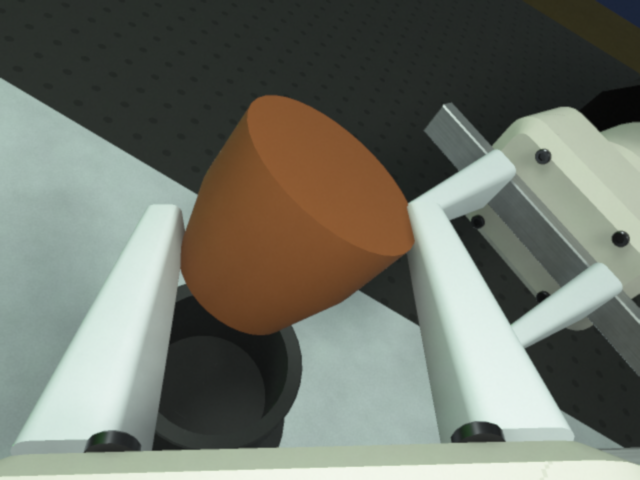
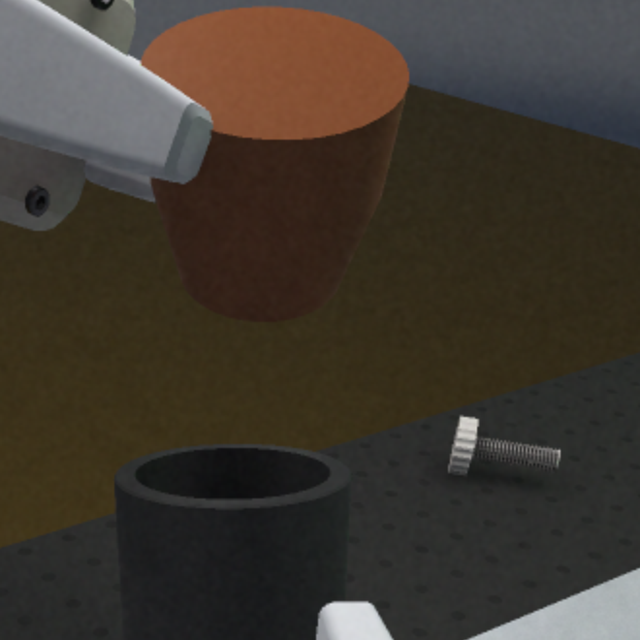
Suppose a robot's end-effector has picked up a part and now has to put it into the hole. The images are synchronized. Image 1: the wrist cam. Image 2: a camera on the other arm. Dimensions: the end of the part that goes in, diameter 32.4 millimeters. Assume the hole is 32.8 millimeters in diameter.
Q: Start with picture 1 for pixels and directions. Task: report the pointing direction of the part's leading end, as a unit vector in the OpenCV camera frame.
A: [-0.61, 0.62, 0.49]

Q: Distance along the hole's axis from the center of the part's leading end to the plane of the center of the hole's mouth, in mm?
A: 31.6 mm

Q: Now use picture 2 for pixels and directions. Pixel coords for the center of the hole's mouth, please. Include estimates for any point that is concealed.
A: (232, 471)

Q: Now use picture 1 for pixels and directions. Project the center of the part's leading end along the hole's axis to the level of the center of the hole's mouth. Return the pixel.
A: (218, 338)

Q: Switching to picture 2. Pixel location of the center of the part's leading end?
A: (260, 271)

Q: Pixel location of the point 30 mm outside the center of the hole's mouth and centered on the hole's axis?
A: (231, 280)

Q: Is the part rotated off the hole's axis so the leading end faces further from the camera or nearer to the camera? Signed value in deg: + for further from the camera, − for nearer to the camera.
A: 30

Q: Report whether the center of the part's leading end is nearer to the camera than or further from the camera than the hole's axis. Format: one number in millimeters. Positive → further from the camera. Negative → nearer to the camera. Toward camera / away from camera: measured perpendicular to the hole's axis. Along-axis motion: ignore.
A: -2.7

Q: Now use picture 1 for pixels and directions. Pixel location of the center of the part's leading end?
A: (238, 278)

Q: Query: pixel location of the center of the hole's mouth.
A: (216, 359)

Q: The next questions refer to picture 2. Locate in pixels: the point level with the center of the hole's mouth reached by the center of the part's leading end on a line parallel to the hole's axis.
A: (258, 475)

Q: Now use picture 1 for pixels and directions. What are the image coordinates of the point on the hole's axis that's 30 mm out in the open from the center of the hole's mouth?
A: (234, 307)

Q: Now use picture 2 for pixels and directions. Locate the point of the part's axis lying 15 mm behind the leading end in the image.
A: (266, 175)

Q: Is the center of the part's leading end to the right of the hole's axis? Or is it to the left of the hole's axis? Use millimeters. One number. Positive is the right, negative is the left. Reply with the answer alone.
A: 4.4

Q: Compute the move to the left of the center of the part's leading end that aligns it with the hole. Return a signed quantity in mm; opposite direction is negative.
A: 4.4
